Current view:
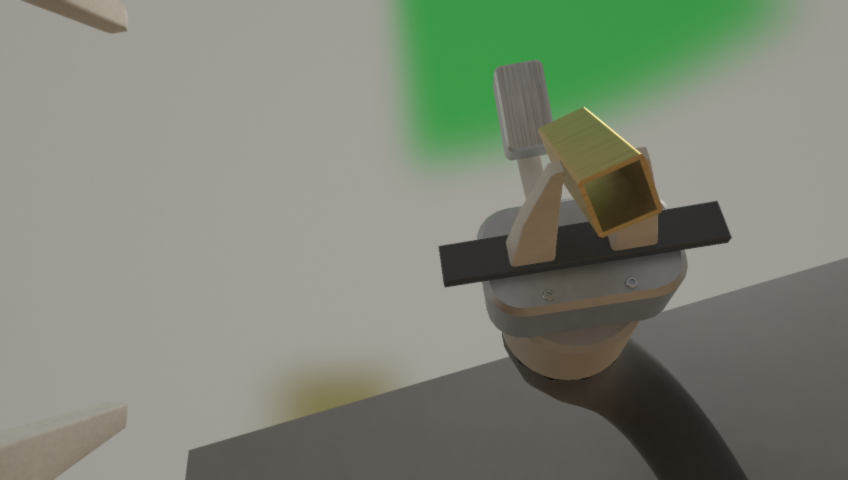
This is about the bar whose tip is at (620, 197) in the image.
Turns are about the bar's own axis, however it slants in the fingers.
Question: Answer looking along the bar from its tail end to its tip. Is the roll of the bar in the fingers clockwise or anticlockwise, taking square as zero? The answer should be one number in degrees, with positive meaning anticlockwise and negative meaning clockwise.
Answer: -16

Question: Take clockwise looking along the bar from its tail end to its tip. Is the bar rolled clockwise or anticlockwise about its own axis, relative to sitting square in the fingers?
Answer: clockwise

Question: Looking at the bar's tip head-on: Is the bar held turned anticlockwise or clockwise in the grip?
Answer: anticlockwise
